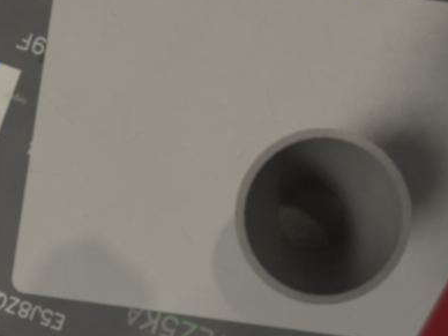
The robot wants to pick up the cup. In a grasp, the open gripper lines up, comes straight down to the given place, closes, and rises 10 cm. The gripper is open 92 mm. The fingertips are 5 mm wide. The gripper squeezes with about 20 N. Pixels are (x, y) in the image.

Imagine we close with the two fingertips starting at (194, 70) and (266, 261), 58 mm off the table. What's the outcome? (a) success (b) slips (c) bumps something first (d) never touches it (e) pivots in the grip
c
